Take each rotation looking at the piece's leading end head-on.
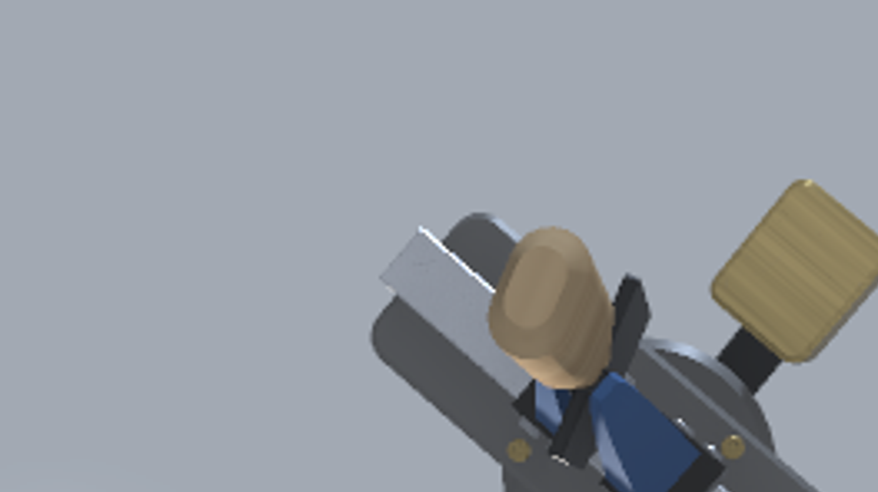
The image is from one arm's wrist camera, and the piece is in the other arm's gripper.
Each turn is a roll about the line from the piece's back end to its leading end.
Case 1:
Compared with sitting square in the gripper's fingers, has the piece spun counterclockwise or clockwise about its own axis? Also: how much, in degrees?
counterclockwise, 17°
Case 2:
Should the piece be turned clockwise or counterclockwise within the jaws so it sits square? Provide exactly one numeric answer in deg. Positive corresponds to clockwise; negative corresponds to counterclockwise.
17
